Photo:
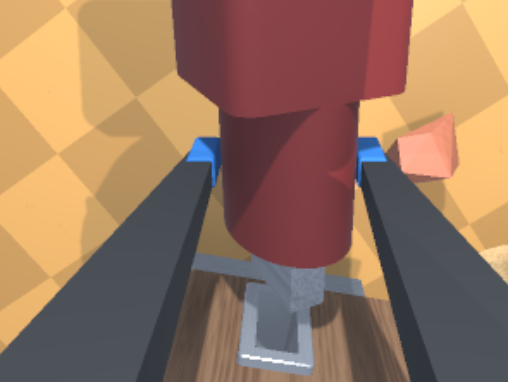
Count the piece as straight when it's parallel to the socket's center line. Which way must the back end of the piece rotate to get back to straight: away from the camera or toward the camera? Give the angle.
Away from the camera, 6°
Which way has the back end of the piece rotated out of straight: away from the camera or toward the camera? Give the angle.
Toward the camera, 6°
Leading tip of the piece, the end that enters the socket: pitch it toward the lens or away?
Toward the lens
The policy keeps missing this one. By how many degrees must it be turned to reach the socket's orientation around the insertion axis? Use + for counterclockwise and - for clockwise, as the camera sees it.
-27°
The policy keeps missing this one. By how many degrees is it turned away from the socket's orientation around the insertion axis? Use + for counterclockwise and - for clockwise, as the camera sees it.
27°
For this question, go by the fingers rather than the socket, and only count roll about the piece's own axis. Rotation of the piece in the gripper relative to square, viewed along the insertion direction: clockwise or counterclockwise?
Counterclockwise
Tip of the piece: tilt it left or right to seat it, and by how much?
Left by 10°
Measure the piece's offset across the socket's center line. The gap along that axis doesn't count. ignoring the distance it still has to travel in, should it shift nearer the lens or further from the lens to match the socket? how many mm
nearer the lens, 8 mm
